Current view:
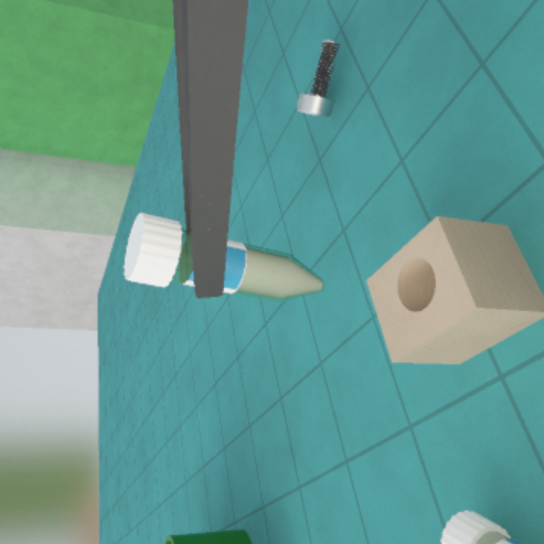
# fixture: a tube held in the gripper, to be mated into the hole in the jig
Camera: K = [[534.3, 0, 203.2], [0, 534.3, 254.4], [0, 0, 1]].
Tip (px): (321, 285)
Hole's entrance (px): (415, 284)
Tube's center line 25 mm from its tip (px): (247, 270)
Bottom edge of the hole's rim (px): (413, 311)
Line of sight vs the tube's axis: 58°
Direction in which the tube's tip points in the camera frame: [0.93, 0.20, 0.32]
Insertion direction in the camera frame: [0.94, 0.09, 0.32]
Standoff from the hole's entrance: 37.1 mm
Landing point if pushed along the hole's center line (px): (421, 293)
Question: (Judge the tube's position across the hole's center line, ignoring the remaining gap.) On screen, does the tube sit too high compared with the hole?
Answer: No
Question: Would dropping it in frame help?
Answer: No
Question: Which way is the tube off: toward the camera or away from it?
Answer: Toward the camera, 2.9 mm.
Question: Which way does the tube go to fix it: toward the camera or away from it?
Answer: Away from the camera, 2.9 mm.
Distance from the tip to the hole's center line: 4.0 mm
